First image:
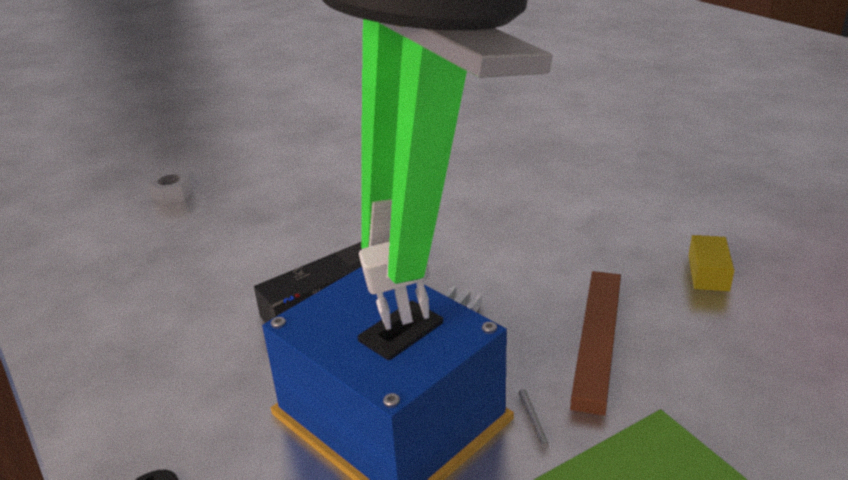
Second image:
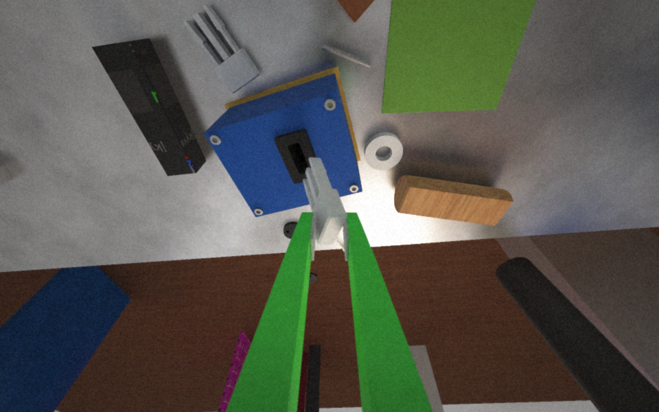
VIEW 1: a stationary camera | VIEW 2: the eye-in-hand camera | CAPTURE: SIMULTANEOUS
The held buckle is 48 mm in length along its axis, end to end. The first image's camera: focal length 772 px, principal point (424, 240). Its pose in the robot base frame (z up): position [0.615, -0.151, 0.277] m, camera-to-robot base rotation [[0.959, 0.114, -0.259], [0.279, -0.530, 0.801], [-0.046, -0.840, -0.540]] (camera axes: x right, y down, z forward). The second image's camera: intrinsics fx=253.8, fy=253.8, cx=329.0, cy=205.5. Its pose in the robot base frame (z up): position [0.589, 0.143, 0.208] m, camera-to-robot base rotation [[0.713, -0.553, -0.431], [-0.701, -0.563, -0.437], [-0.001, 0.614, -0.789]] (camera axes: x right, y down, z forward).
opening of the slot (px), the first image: (400, 326)
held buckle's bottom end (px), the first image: (405, 317)
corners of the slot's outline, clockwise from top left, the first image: (376, 334), (411, 311), (424, 318), (389, 342)
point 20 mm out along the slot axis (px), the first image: (397, 290)
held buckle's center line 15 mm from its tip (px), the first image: (401, 297)
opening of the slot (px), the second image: (299, 159)
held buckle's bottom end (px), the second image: (311, 169)
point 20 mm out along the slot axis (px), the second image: (295, 174)
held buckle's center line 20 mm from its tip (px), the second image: (319, 192)
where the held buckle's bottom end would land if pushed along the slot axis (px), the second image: (312, 160)
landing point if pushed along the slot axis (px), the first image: (407, 338)

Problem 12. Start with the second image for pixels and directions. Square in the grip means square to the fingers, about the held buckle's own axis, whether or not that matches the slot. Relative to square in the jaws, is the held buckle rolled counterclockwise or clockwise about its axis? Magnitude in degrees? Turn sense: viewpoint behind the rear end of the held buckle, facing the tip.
17° clockwise

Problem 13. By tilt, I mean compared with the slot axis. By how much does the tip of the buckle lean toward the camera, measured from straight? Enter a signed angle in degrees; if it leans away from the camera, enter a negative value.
9°

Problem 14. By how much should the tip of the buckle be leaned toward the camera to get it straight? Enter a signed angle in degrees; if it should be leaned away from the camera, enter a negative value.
-9°

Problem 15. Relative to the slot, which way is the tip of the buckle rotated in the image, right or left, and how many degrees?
Left, 17 degrees

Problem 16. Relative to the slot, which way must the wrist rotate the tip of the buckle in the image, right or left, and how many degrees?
Right, 17 degrees

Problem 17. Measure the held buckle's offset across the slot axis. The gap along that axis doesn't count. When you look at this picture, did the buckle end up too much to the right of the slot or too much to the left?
right

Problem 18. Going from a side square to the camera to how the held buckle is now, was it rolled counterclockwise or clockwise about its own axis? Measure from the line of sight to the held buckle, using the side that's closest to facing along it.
clockwise

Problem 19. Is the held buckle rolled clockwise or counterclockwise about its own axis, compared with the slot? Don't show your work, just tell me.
clockwise
